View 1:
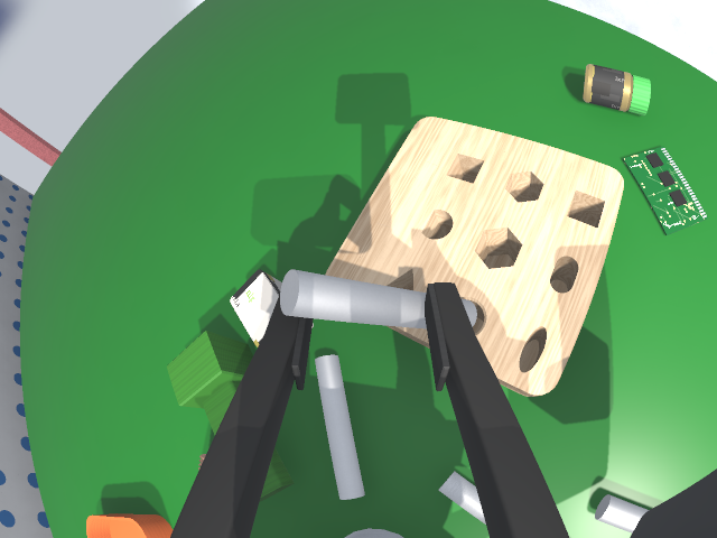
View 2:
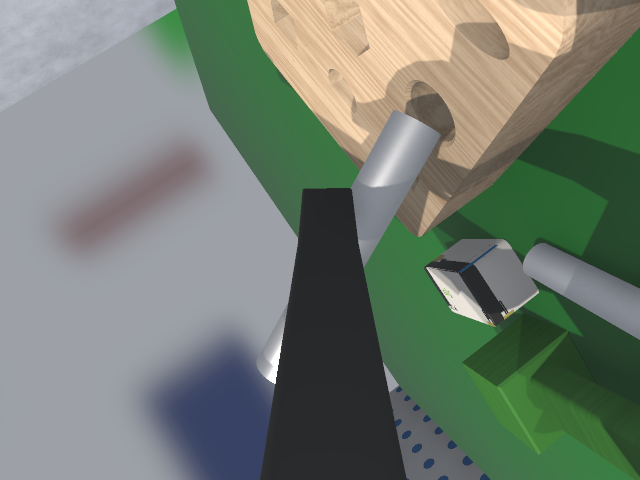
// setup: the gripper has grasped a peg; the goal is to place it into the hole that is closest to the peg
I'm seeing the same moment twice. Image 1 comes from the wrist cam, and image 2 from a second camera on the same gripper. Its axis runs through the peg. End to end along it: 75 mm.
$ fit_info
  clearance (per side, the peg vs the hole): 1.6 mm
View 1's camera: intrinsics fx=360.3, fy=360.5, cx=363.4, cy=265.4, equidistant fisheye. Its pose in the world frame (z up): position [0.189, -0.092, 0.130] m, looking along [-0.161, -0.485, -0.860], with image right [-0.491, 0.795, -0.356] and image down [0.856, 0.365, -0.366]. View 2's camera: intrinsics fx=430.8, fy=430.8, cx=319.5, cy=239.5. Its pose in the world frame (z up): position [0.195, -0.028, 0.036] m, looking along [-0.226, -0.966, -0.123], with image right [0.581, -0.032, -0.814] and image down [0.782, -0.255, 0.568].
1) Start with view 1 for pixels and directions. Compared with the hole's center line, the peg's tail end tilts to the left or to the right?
left

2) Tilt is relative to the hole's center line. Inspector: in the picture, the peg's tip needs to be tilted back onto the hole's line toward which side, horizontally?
Left

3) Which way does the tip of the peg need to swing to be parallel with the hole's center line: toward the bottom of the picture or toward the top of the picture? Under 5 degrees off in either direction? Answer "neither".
neither
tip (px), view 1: (464, 315)
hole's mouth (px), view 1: (465, 317)
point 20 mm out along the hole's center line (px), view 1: (459, 304)
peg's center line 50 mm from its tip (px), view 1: (363, 302)
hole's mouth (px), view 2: (429, 114)
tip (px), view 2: (416, 123)
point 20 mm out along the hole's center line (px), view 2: (362, 160)
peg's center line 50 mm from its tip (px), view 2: (319, 295)
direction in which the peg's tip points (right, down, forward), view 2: [0.46, -0.85, -0.24]
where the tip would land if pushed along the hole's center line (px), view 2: (429, 114)
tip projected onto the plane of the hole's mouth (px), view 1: (465, 317)
